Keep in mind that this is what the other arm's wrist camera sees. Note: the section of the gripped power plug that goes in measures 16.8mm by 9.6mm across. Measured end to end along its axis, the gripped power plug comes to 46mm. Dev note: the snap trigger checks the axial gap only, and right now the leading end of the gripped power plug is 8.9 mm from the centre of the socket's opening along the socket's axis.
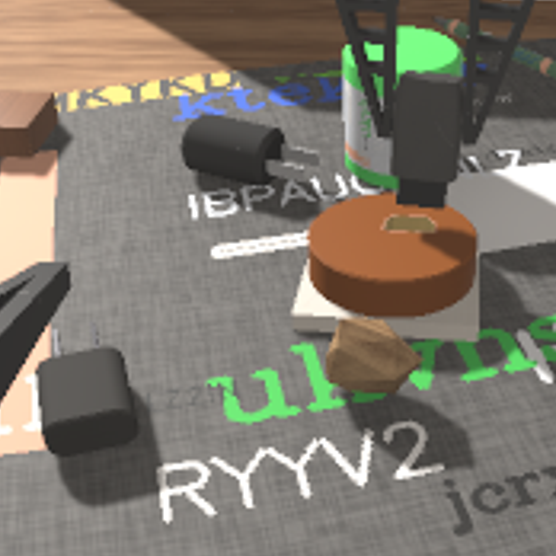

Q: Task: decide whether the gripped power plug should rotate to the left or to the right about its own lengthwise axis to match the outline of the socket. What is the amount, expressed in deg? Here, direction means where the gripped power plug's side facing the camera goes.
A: Hard to tell from this view: somewhere between 4 deg left and 27 deg right. I'd look again from closer, or from another side.
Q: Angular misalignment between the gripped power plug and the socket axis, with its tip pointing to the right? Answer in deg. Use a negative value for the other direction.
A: -2
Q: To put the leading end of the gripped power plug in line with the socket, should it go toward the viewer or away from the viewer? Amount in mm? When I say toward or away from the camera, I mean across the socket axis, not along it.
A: Unclear from this view: somewhere between 8 mm toward and 2 mm away. A closer look or another angle would help.
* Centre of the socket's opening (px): (409, 223)
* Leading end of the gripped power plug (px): (421, 202)
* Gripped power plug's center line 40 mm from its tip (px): (429, 92)
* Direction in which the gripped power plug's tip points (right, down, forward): [-0.06, 0.92, 0.38]
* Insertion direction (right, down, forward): [-0.03, 0.88, 0.47]
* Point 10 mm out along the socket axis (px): (410, 199)
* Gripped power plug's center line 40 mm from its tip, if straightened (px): (426, 96)
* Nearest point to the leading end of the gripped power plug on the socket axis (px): (410, 201)
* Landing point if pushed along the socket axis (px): (420, 223)
